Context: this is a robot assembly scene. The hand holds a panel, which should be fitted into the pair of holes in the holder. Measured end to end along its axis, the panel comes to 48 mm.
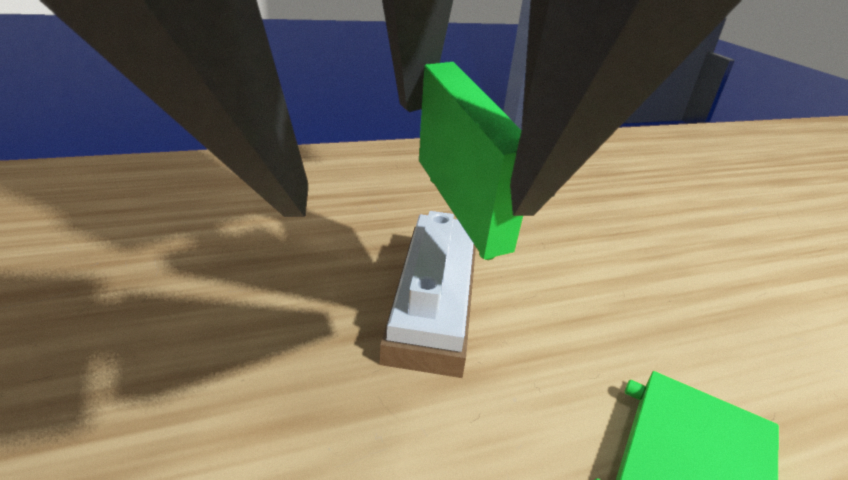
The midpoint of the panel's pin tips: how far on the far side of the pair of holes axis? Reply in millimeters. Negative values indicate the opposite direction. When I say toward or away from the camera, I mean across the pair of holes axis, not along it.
-1.0
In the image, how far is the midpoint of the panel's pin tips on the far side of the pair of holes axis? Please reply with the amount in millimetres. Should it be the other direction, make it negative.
-1.0
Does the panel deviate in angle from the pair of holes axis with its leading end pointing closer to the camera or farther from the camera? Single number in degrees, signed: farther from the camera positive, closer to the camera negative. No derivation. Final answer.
8
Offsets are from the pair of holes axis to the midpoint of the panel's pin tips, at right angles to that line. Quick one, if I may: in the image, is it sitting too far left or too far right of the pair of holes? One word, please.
right
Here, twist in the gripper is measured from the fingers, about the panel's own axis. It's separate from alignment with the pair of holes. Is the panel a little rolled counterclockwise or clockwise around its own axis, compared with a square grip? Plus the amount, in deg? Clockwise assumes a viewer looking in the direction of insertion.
Clockwise, 13°
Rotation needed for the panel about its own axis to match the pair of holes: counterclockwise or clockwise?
Clockwise
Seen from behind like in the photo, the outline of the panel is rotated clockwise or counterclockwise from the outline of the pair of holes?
counterclockwise
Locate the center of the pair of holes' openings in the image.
(434, 247)
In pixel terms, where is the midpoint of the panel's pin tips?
(459, 215)
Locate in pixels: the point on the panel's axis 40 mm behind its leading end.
(472, 122)
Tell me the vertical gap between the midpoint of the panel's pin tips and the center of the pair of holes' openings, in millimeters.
16.9 mm
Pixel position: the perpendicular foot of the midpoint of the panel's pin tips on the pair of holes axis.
(438, 211)
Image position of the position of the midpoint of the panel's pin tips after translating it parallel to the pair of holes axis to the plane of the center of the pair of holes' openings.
(454, 251)
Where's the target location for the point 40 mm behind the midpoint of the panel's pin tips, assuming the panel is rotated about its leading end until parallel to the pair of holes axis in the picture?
(473, 115)
